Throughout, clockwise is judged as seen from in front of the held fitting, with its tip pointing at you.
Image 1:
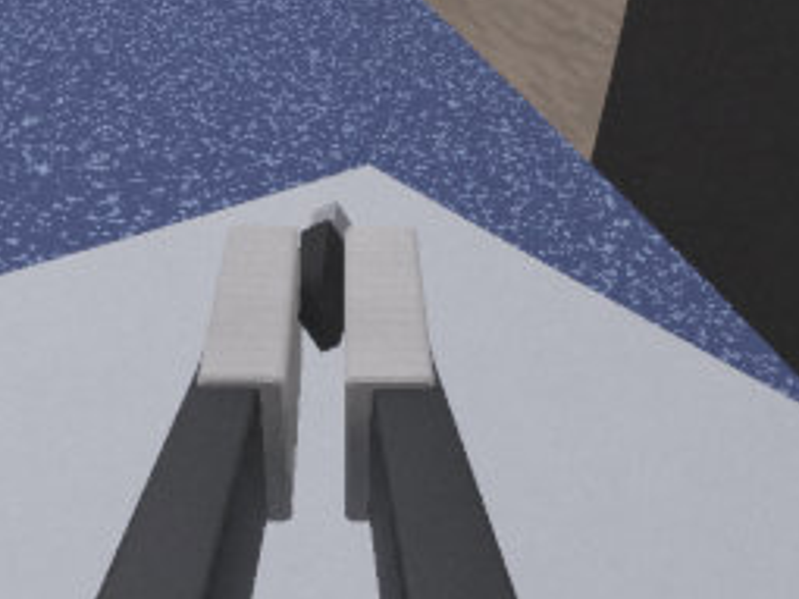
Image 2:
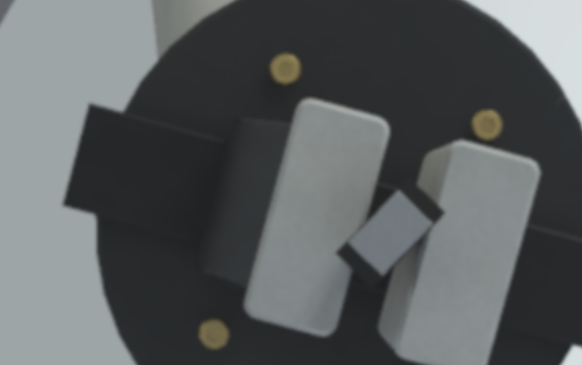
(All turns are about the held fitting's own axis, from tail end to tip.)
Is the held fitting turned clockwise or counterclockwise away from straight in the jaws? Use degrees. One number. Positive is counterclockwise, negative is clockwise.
-29
